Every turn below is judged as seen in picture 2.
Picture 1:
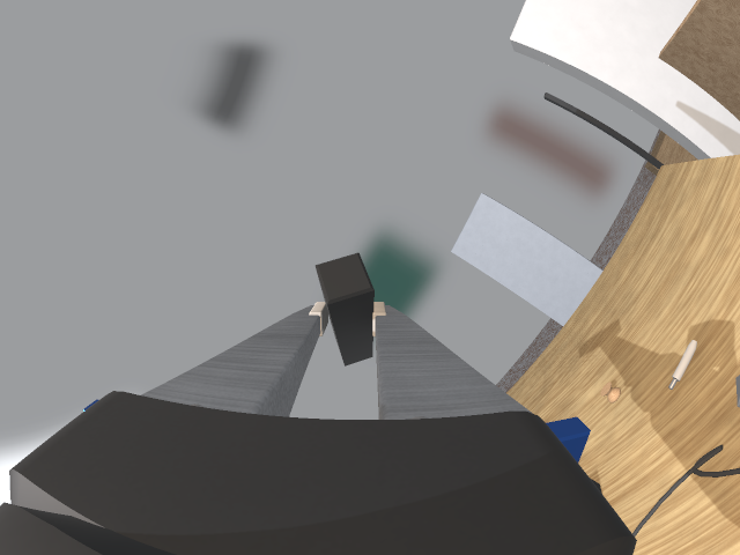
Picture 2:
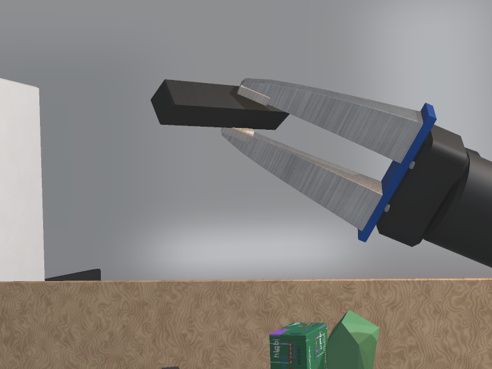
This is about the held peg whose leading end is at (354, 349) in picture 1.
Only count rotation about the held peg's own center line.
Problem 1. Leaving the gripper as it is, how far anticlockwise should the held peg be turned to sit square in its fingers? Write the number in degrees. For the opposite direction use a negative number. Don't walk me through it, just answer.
19

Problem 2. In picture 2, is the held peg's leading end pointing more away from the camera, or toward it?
toward
